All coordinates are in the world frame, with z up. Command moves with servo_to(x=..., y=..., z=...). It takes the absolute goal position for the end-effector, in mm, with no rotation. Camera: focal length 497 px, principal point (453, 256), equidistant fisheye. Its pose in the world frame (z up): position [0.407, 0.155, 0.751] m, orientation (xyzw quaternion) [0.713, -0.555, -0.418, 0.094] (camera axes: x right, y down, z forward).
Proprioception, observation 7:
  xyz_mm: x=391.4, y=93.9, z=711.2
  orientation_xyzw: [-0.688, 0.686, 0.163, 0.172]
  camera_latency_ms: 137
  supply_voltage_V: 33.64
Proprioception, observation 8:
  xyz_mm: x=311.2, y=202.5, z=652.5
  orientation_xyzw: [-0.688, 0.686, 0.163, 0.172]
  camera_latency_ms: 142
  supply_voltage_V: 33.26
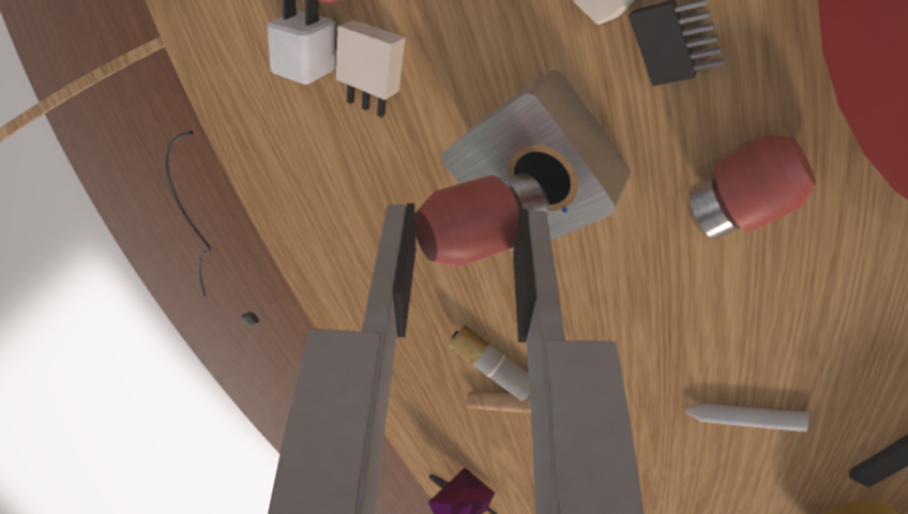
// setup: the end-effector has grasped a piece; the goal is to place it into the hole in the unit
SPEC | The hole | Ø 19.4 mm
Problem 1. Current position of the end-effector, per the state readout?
x=311.2, y=202.5, z=652.5
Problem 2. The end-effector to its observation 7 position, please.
servo_to(x=391.4, y=93.9, z=711.2)
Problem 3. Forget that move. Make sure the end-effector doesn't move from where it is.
servo_to(x=311.2, y=202.5, z=652.5)
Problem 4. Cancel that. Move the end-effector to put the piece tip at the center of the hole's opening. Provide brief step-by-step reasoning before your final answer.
Now at x=311.2, y=202.5, z=652.5
Move by x=6.0, y=0.3, z=-3.6
x: 311.2 + 6.0 = 317.2
y: 202.5 + 0.3 = 202.8
z: 652.5 - 3.6 = 648.9
Answer: servo_to(x=317.2, y=202.8, z=648.9)
